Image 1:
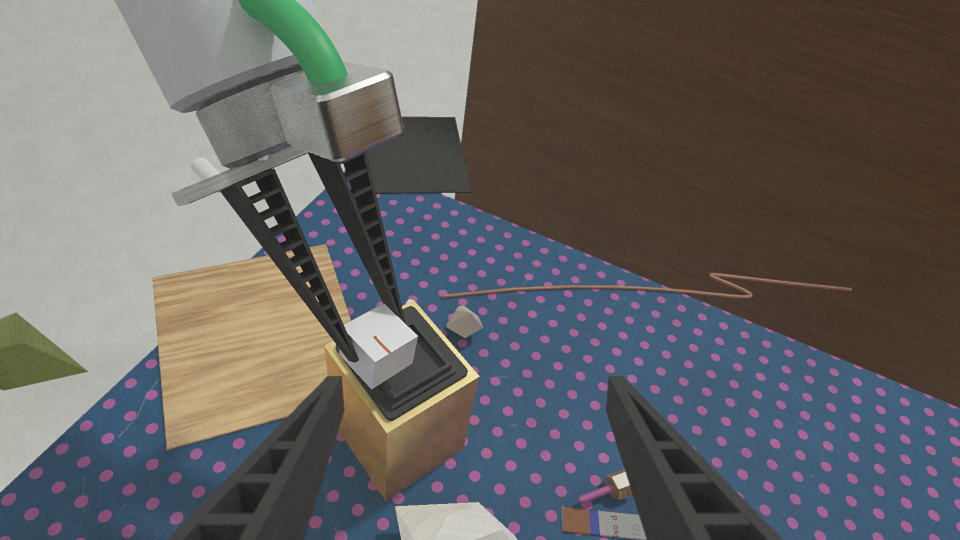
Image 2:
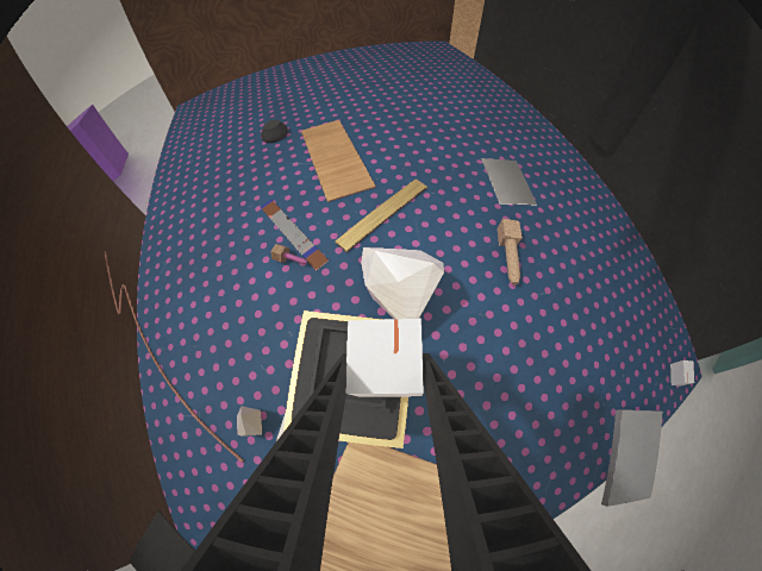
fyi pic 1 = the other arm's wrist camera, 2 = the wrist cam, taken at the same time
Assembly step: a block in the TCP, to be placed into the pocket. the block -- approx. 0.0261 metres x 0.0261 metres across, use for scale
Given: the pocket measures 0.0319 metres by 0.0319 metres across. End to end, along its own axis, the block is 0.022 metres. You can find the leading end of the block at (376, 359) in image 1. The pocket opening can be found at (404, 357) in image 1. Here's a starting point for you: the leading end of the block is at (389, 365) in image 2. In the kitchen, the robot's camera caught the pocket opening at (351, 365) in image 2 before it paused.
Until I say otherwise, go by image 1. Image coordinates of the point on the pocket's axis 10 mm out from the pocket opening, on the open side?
(405, 346)
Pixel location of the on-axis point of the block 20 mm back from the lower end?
(379, 333)
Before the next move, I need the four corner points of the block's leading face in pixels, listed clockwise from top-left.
(339, 354), (380, 331), (412, 363), (371, 389)
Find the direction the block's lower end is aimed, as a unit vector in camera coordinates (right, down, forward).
[-0.19, 0.70, 0.69]
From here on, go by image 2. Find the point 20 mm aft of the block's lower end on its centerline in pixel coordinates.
(384, 356)
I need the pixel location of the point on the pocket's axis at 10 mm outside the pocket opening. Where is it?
(348, 361)
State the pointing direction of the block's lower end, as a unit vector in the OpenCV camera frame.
[0.10, 0.35, 0.93]
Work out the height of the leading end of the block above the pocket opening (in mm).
13 mm
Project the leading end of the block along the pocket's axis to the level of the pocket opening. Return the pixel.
(389, 369)
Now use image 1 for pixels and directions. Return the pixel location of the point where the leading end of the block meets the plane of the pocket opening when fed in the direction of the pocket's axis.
(376, 372)
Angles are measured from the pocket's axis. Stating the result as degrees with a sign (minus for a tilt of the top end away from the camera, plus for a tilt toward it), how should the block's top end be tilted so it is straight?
+3.5°
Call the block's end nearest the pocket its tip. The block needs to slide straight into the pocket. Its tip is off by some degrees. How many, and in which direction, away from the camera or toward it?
3.5 degrees, toward the camera.
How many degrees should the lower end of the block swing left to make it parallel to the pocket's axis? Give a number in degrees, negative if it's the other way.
-4.8
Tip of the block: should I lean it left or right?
Right.
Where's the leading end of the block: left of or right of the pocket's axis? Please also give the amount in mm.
Left, 15 mm
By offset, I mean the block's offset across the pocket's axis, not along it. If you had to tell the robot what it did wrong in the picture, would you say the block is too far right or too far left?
I'd say it's too far left.
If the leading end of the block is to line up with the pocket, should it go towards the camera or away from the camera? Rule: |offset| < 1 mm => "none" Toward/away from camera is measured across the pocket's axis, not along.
Away
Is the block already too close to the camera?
Yes
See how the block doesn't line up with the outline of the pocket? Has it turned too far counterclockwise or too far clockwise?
counterclockwise
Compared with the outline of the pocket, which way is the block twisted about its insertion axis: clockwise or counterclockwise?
It's twisted counterclockwise.
